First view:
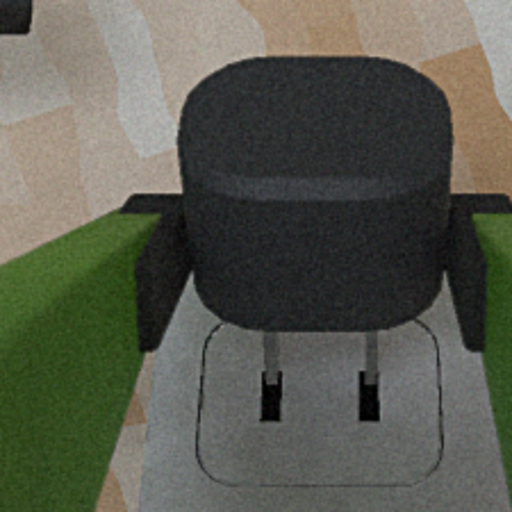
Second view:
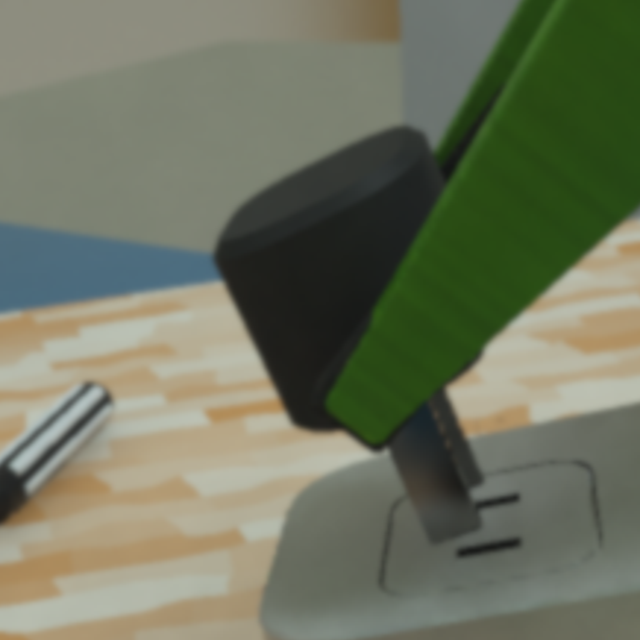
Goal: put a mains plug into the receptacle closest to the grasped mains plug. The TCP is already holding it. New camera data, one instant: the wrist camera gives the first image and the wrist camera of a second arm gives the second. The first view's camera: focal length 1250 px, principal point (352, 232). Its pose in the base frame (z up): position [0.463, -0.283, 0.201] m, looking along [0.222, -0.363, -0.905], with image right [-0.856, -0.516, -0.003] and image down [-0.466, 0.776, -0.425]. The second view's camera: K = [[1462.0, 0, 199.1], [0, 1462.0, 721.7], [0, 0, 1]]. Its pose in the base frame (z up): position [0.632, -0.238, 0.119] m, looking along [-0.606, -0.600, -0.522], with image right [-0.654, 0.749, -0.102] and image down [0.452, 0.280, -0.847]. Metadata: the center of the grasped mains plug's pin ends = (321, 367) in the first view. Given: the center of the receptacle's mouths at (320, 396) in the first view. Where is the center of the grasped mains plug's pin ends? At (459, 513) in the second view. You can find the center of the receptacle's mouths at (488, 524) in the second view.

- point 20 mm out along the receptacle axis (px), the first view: (316, 314)
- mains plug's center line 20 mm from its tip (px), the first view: (319, 258)
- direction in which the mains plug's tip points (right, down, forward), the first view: [0.00, 0.72, 0.69]
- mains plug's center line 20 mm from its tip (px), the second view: (393, 363)
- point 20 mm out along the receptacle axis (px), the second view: (455, 365)
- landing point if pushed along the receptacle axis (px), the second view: (462, 528)
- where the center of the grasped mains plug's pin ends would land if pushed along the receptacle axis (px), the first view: (322, 375)
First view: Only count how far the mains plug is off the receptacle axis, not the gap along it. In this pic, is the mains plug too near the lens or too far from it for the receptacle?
Too far
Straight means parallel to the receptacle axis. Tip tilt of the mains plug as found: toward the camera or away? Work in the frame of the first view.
As found, the tip is tilted 10° toward the camera.
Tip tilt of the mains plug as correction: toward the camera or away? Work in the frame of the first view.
As correction, the tip should be tilted 10° away from the camera.
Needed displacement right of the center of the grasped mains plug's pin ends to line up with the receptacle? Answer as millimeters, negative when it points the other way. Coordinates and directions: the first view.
-0.4
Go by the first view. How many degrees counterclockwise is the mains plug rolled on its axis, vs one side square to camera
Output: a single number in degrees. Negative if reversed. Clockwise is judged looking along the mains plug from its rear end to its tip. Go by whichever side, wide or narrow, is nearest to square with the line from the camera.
-2
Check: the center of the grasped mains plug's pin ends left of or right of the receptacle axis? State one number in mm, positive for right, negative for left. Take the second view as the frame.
-3.1
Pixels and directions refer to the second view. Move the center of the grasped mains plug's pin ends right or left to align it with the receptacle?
right
